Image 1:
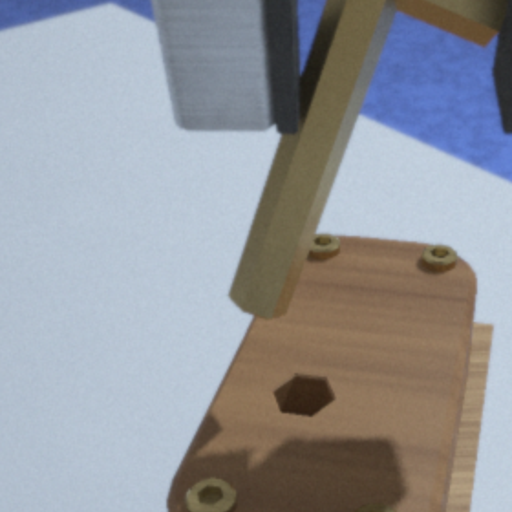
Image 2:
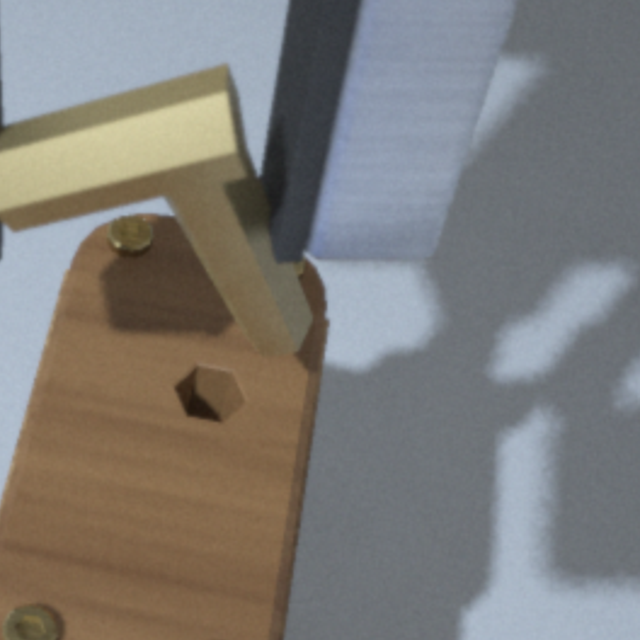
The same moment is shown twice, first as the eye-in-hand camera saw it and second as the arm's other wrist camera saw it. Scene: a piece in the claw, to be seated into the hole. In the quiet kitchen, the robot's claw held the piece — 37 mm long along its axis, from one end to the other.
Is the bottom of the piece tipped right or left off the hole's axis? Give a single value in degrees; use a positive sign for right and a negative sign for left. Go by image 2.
16
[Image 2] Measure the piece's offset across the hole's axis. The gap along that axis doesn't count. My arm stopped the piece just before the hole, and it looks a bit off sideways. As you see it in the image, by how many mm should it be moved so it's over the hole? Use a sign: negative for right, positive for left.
+4.3 mm
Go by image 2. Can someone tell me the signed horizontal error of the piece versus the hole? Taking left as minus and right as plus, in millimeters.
+4.3 mm
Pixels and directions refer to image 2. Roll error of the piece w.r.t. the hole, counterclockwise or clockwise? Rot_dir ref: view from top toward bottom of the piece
Counterclockwise
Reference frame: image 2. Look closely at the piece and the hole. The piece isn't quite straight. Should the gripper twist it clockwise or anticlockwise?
clockwise
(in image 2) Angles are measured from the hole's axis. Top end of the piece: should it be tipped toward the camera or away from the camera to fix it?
away
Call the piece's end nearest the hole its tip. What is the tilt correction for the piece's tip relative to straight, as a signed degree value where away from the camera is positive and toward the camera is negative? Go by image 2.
-24°
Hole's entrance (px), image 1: [303, 394]
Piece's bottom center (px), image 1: [255, 308]
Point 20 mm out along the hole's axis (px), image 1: [291, 237]
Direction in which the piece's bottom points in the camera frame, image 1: [-0.35, 0.86, 0.37]
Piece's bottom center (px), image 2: [278, 326]
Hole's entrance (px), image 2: [210, 392]
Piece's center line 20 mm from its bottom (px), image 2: [232, 231]
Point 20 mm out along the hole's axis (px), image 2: [247, 247]
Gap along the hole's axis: 11.2 mm
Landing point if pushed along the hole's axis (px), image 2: [254, 400]
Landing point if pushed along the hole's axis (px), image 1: [265, 389]
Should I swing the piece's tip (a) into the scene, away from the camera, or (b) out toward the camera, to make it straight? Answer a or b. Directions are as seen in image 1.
a
